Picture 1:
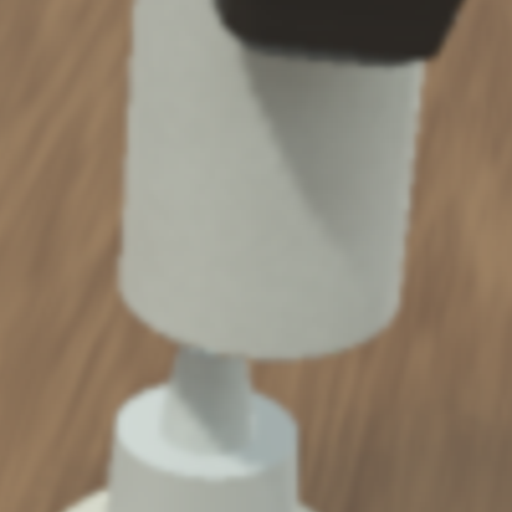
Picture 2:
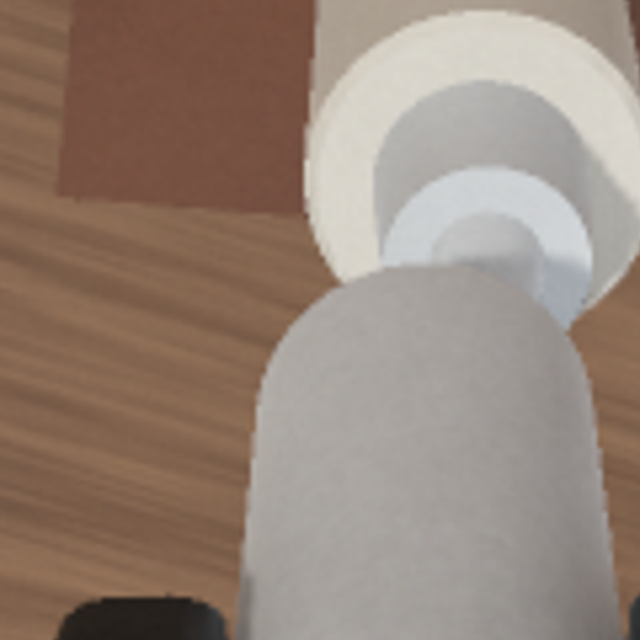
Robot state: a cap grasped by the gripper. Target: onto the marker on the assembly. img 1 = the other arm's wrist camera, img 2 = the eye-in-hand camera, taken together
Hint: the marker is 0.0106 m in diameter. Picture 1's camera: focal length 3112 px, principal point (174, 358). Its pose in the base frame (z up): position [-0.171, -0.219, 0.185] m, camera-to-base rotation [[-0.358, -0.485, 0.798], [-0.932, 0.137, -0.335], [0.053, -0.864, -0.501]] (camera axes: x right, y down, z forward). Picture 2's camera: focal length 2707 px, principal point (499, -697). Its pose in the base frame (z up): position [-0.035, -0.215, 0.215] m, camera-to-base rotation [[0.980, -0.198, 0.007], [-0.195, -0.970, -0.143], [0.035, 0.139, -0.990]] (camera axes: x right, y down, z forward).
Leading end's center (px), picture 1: (259, 293)
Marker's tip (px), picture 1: (213, 341)
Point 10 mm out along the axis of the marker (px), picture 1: (224, 167)
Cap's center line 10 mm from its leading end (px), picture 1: (272, 113)
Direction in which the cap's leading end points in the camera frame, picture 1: [-0.05, 0.86, 0.50]
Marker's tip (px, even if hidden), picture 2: (491, 327)
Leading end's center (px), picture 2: (425, 417)
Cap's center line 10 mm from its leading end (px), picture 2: (427, 561)
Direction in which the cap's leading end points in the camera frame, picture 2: [-0.04, -0.14, 0.99]
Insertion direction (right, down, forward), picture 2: [-0.04, -0.14, 0.99]
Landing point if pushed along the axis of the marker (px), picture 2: (424, 362)
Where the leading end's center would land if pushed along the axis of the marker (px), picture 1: (253, 368)
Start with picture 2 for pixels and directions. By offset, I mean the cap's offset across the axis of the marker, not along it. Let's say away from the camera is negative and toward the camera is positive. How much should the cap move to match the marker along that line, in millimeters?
+1.5 mm
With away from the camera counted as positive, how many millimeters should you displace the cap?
-1.5 mm
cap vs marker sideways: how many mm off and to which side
2.9 mm, left
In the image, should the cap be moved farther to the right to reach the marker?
Yes
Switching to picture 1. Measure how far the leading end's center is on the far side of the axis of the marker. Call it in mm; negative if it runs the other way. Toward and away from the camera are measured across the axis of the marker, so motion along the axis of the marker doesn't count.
-2.5
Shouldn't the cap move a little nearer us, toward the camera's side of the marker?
No
